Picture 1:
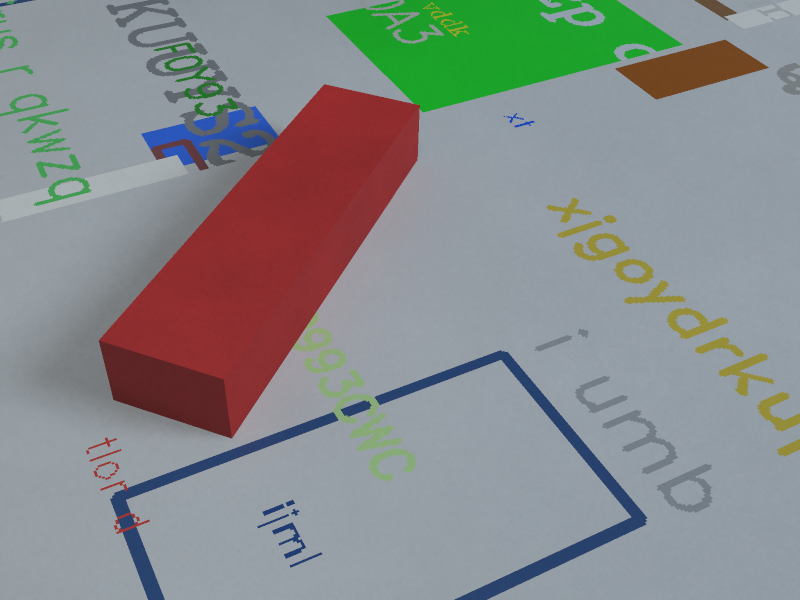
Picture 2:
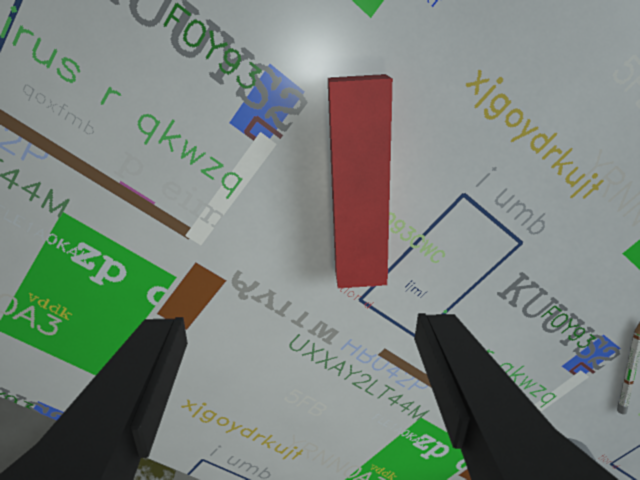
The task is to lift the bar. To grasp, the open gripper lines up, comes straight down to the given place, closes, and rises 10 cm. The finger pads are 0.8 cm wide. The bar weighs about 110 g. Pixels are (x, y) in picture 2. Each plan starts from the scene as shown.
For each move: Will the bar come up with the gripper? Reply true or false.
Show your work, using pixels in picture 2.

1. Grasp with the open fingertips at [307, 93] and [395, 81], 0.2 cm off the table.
Way in: clear.
The fingers overlap it by 2.1 cm from their tips.
Width at the pads: 3.6 cm
Once gripped, the pads press on it head-on.
Weight: about 110 g
Center of mass: [359, 189], 6.6 cm horizontally from the middle of where it's gripped
The pads can hold that.
Answer: true

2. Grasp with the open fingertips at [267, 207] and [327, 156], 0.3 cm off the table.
Way in: a finger hits the bar at [332, 168].
Answer: false

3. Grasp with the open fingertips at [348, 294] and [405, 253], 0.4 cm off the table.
Way in: clear.
The fingers overlap it by 1.9 cm from their tips.
They meet a corner or a slope.
That's too steep for friction to hold.
Answer: false

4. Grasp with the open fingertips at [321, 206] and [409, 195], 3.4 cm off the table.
Way in: clear.
Between the pads: nothing. They close 1.1 cm short of it.
Answer: false

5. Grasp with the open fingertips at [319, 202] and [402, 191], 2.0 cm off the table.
Way in: clear.
The fingers overlap it by 0.4 cm from their tips.
Width at the pads: 3.6 cm
Once gripped, the pads press on it head-on.
Weight: about 110 g
Center of mass: [359, 189], 0.2 cm horizontally from the middle of where it's gripped
The pads can hold that.
Answer: true

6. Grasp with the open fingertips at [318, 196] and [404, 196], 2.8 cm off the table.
Way in: clear.
Between the pads: nothing. They close 0.5 cm short of it.
Answer: false

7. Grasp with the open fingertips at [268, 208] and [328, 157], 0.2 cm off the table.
Way in: a finger hits the bar at [332, 169].
Answer: false

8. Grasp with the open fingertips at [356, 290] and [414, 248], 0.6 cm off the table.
Way in: clear.
The fingers overlap it by 1.7 cm from their tips.
They meet a corner or a slope.
That's too steep for friction to hold.
Answer: false
